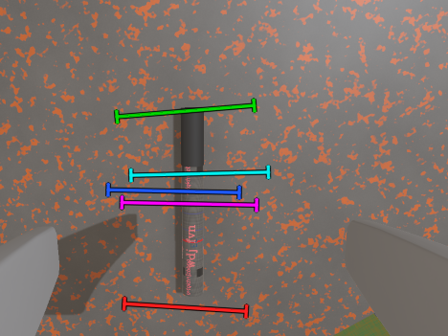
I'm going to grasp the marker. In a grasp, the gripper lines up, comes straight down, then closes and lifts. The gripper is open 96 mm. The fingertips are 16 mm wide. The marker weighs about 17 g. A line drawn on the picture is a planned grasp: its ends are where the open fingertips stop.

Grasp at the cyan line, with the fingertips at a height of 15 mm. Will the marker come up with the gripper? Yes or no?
No
